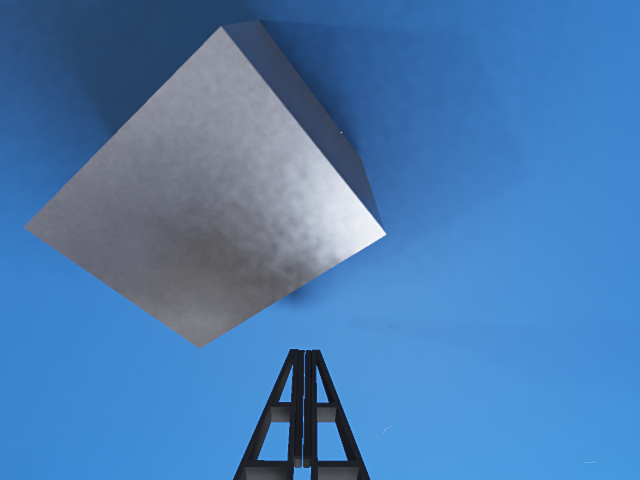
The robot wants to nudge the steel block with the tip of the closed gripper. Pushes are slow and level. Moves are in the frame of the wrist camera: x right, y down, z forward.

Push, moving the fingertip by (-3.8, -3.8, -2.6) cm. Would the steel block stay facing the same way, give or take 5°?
No
